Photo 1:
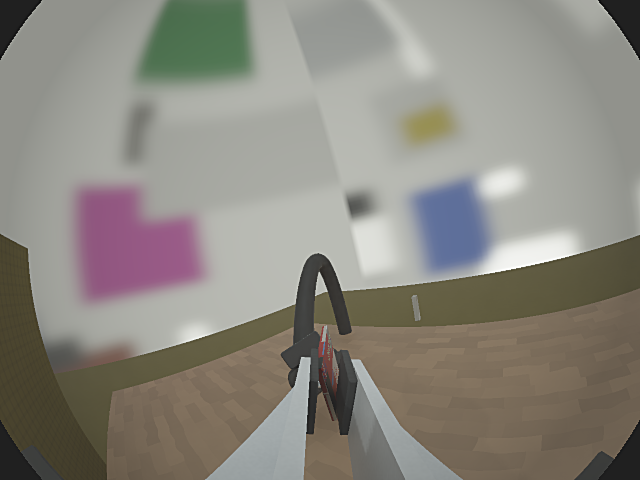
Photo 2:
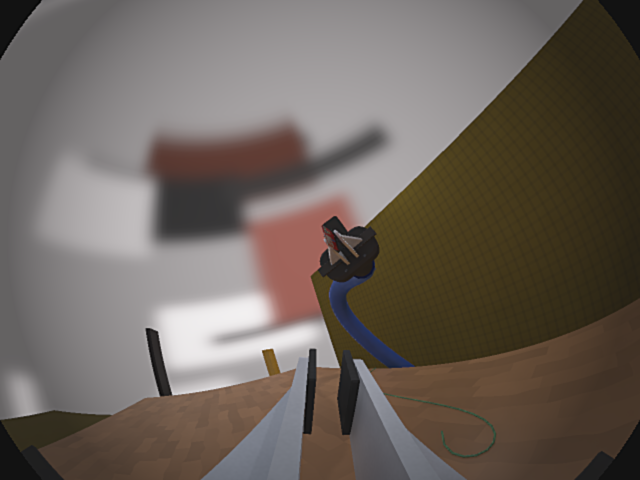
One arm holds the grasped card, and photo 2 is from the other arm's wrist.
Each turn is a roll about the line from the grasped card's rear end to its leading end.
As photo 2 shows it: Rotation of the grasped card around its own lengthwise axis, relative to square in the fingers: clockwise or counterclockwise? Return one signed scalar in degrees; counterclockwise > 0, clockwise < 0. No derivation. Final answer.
-18
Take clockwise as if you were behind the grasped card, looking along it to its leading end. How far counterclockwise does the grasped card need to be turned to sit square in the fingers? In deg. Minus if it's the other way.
-18
